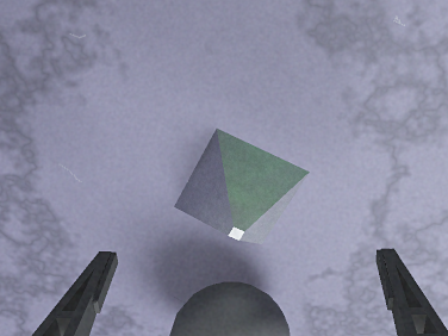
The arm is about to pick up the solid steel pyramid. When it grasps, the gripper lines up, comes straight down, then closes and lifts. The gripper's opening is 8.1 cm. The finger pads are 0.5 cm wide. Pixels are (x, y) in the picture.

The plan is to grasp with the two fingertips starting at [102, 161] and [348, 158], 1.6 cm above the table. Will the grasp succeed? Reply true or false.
false
